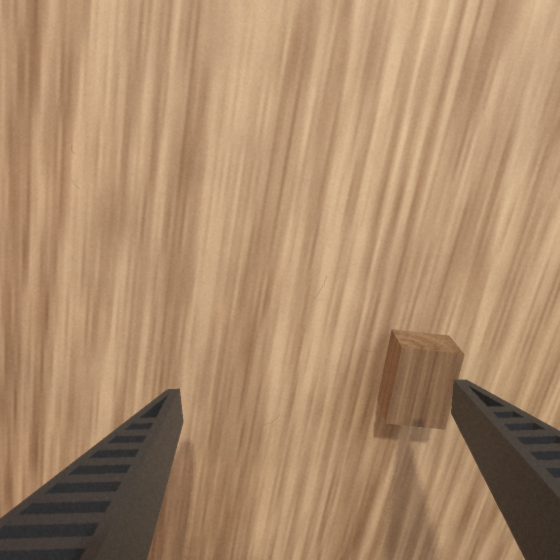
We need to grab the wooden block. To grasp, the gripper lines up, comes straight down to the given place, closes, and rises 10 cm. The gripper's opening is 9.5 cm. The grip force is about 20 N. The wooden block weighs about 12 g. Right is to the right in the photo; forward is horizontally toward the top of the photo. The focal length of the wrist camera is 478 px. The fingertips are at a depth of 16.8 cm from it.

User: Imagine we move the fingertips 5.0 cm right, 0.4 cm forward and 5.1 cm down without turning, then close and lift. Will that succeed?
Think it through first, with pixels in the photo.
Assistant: Open fingertips: [313, 334] and [524, 327]
Their height above the table: 0.6 cm
Way in: clear.
The fingers overlap it by 1.3 cm from their tips.
Width at the pads: 2.7 cm
Once gripped, the pads press on it head-on.
Weight: about 12 g
Center of mass: [418, 378], 1.8 cm horizontally from the middle of where it's gripped
The pads can hold that.
Answer: Yes.
